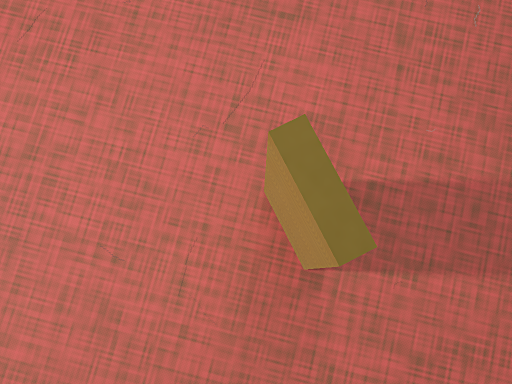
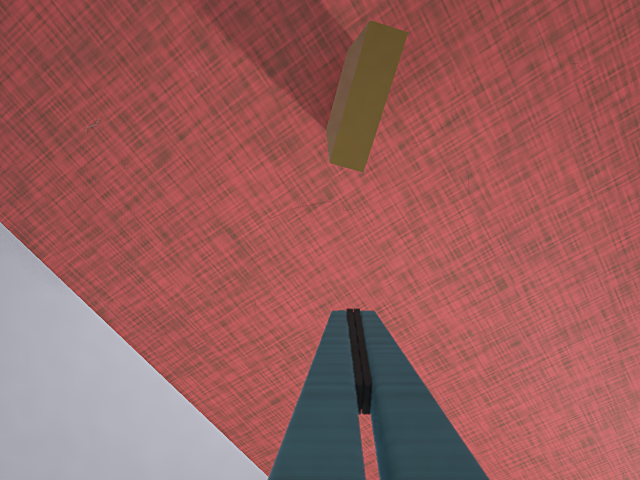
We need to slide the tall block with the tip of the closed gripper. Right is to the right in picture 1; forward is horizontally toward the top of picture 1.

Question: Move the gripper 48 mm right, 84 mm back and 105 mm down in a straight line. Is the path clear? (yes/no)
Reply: no
